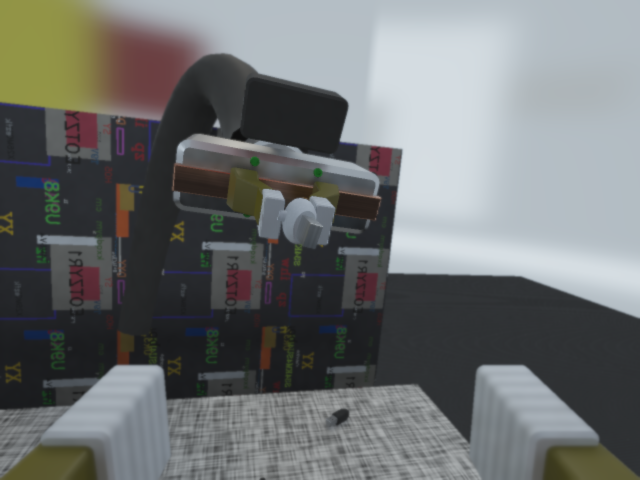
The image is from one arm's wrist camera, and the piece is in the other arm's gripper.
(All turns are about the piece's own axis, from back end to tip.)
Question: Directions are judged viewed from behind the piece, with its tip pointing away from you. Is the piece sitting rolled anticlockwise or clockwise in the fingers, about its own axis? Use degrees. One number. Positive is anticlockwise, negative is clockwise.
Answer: 9

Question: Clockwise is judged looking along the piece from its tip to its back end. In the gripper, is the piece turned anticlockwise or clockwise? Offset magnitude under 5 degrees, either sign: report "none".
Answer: clockwise

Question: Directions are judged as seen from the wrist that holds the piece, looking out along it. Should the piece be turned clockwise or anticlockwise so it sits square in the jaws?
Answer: clockwise
